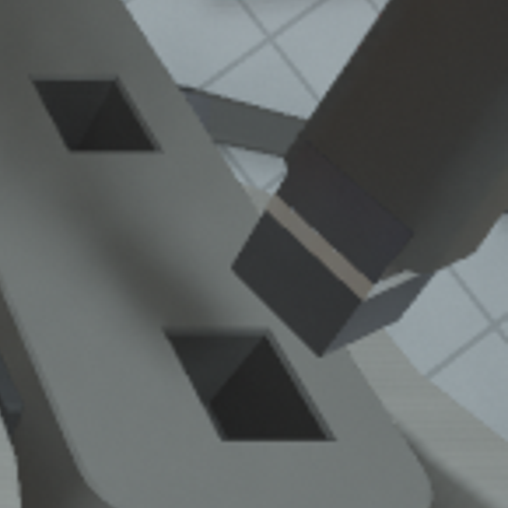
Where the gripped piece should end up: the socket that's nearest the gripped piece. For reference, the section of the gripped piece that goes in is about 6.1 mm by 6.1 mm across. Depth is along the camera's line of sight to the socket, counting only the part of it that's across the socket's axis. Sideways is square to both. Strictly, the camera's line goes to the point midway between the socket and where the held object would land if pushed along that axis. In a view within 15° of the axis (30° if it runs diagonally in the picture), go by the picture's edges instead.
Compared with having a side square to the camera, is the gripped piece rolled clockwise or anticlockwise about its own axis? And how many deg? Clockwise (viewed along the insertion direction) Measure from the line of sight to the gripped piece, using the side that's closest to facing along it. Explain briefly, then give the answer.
Across its tip, its midline runs from (266, 253) to (357, 341)
Square to the camera, that would run from (256, 260) to (368, 333)
So it's rolled about 19° clockwise
So: Clockwise, 19°
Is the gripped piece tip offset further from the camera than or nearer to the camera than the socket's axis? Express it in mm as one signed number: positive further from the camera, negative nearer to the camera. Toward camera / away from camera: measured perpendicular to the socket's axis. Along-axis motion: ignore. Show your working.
Tip at (310, 296), socket at (246, 382)
Gap along the axis ≈ 12.1 mm
Pushed straight in, it lands at (230, 391)
Its miss has a component of 16.9 px nearer to the camera
Scale that way ≈ 11.24 px/mm
Offset = 16.9 / 11.24 = 1.5 mm
So: -1.5
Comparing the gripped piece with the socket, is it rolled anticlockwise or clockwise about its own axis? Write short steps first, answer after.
Across its tip, its midline runs from (266, 253) to (357, 341)
Matched to the socket, that would run from (281, 250) to (342, 345)
So it's rolled about 19° anticlockwise
So: Anticlockwise
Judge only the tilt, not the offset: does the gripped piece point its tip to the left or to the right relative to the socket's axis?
Right
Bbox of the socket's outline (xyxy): [168, 332, 329, 436]
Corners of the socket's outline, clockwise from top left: (168, 332), (267, 332), (329, 436), (223, 436)
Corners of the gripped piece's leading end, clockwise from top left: (228, 270), (303, 236), (396, 323), (318, 360)
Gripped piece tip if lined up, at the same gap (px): (327, 286)
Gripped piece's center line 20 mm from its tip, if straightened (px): (483, 90)
